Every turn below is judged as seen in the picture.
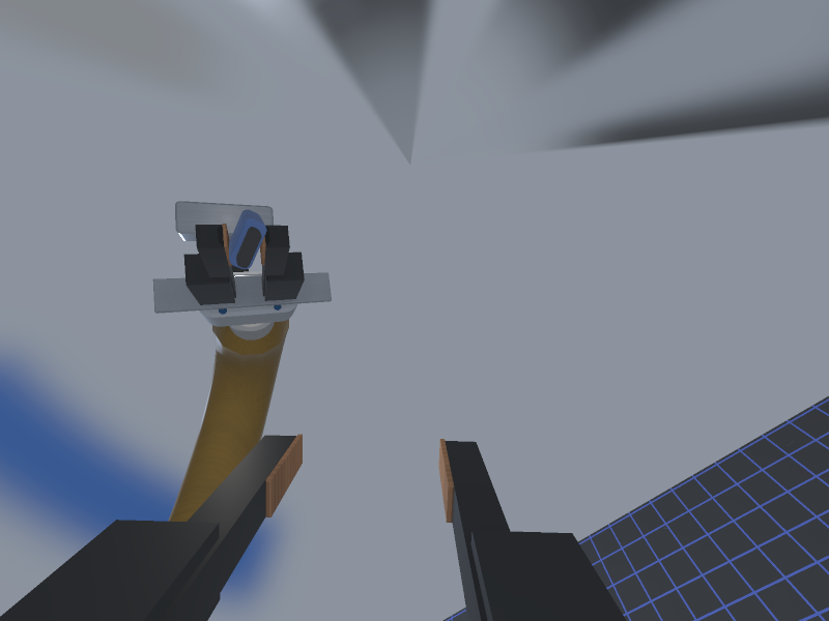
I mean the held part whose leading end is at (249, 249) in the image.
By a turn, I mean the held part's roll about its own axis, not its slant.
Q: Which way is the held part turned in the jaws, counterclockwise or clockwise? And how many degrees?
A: clockwise, 25.4 deg
